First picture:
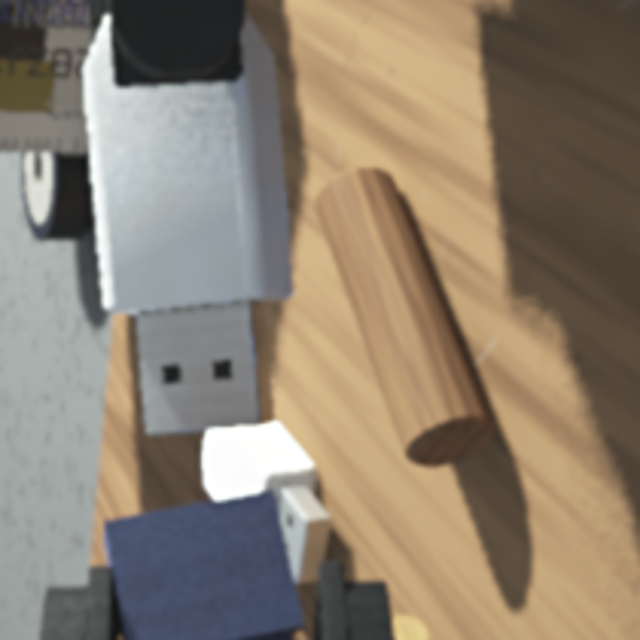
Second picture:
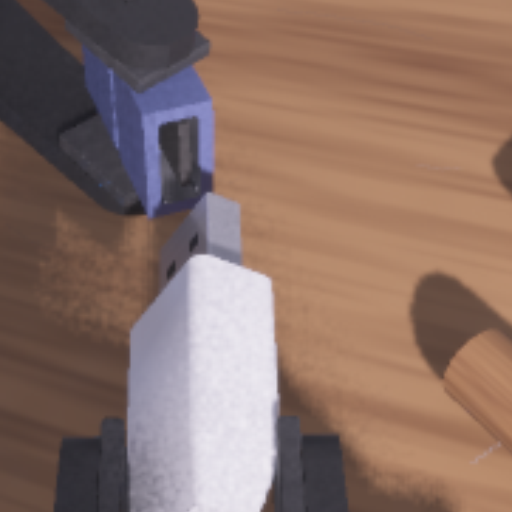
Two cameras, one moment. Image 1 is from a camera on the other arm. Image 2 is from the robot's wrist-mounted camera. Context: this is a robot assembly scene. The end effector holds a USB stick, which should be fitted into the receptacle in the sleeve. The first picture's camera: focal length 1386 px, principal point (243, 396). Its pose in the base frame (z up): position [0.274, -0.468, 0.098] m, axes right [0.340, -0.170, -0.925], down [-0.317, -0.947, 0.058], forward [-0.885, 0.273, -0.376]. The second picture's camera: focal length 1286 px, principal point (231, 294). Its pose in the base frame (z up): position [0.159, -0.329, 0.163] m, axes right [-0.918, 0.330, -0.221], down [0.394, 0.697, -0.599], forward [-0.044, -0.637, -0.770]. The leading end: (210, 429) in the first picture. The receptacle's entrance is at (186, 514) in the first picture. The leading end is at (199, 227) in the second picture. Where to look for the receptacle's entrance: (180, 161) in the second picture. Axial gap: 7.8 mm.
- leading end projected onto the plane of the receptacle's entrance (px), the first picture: (227, 506)
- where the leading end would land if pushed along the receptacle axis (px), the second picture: (178, 187)
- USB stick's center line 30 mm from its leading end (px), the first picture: (184, 120)
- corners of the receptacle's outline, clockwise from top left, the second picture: (157, 124), (198, 115), (200, 196), (162, 205)
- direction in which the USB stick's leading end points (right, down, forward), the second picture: [-0.02, -0.77, 0.64]
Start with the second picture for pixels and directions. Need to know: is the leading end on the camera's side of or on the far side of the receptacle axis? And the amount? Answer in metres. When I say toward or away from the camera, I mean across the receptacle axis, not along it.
far side, 0.004 m
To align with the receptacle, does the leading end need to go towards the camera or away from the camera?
towards
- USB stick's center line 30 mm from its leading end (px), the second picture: (200, 438)
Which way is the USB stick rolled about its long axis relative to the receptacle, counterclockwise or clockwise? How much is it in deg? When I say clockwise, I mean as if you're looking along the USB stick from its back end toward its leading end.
clockwise, 29.5 degrees
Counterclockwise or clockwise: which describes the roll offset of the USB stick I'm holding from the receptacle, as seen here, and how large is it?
Clockwise, 29.5°.
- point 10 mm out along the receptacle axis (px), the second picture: (206, 213)
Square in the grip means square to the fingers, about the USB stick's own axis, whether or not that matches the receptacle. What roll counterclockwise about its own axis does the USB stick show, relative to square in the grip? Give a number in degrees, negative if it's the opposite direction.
-29.5
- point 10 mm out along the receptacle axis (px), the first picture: (166, 416)
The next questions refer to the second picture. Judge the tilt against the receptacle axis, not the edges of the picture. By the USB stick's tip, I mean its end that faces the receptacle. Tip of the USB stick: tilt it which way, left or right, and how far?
19.1° to the left
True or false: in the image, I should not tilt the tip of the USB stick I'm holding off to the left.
False
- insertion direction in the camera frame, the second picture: [-0.34, -0.67, 0.66]
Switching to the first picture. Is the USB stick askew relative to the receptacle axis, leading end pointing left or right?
left
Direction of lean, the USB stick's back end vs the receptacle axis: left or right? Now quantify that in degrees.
right, 7.0 degrees
